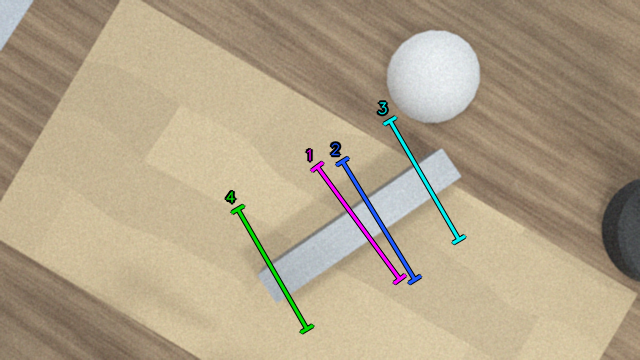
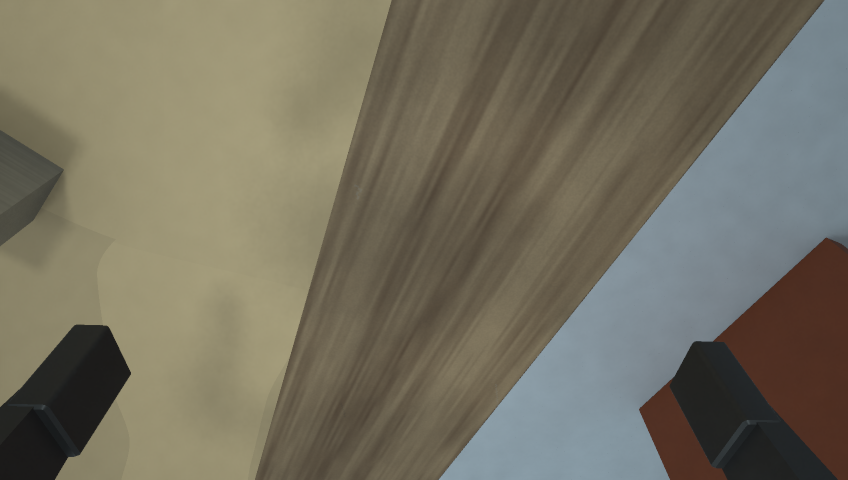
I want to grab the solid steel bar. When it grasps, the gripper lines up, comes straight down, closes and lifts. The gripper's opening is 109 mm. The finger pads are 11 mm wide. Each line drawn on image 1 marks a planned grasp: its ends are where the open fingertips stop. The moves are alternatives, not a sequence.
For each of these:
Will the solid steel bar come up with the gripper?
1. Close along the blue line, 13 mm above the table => Yes
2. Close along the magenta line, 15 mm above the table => Yes
